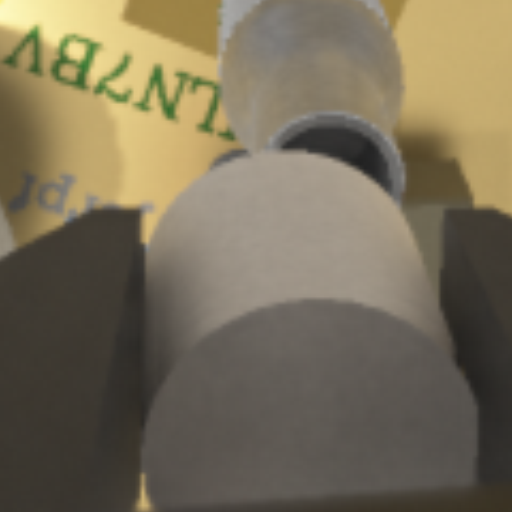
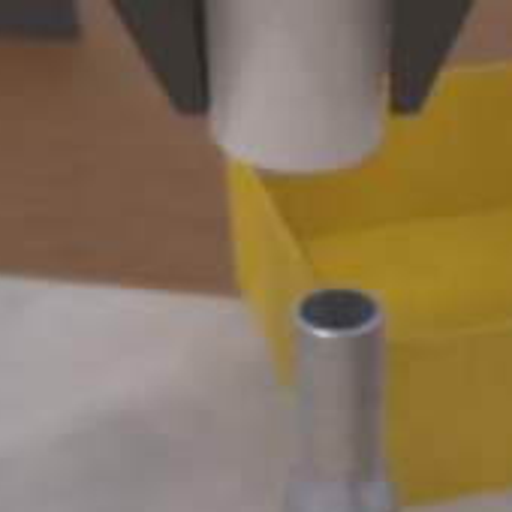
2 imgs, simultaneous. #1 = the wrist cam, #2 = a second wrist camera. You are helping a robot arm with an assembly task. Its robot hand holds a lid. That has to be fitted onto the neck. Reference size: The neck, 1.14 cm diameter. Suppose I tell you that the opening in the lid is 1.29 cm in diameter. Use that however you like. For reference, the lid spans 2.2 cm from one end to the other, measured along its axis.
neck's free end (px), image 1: (329, 185)
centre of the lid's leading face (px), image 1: (280, 280)
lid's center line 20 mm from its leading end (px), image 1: (308, 435)
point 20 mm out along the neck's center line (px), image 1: (345, 278)
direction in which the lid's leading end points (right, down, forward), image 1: [-0.05, -0.25, 0.97]
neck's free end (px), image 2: (337, 309)
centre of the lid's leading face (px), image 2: (295, 130)
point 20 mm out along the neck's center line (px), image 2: (335, 132)
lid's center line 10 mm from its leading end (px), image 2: (296, 25)
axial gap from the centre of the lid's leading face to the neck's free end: 20.3 mm
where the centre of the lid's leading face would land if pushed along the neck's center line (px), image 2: (302, 309)
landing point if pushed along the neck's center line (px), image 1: (273, 186)
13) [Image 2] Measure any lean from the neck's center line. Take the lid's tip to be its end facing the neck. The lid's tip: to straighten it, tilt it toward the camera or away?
Toward, by 4°.
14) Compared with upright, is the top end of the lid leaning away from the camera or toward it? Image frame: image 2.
toward
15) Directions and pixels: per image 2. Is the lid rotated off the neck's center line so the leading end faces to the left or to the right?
left
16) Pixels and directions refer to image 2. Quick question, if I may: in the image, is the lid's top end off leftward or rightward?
It is off 3° rightward.
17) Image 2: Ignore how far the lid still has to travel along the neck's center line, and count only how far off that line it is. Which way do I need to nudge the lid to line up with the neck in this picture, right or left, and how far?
Right, 4.2 mm
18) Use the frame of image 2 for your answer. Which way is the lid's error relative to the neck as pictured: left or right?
Left
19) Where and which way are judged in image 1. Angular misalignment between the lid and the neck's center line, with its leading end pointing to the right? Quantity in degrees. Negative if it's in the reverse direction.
-2
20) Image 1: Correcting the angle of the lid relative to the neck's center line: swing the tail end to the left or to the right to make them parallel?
left
